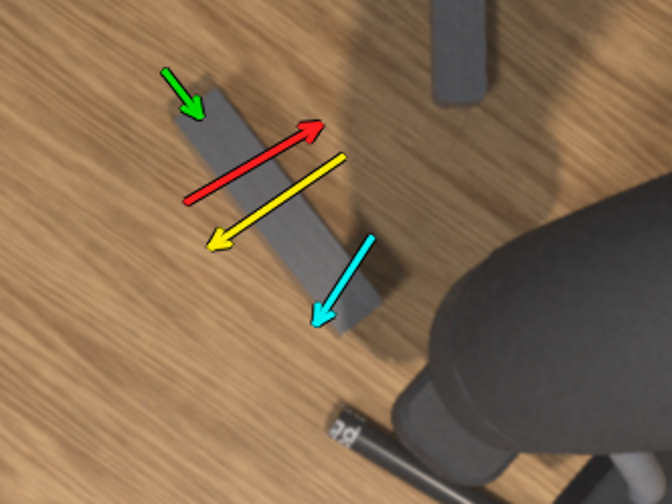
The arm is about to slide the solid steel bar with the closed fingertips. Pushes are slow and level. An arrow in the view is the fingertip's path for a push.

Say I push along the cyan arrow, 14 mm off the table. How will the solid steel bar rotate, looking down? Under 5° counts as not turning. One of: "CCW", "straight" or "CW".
CW

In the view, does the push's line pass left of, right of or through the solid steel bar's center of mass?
Right of it

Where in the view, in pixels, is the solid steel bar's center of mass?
[277, 215]

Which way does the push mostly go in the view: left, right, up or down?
down

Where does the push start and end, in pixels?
From [371, 238] to [316, 323]
